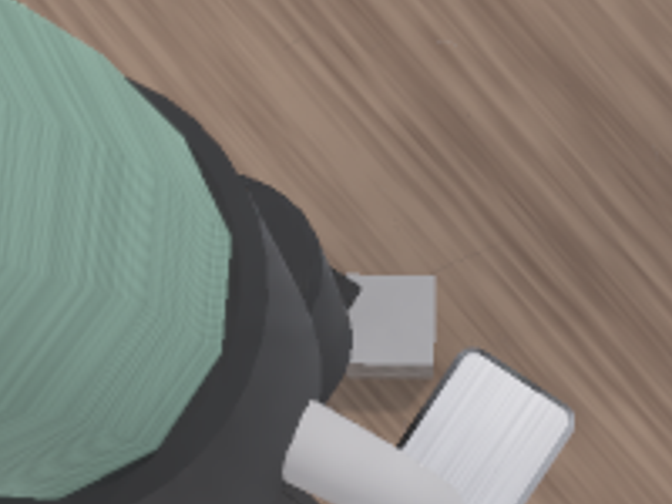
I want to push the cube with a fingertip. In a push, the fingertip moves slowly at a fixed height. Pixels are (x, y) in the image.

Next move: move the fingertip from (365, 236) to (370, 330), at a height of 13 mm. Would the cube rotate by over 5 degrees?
Yes.
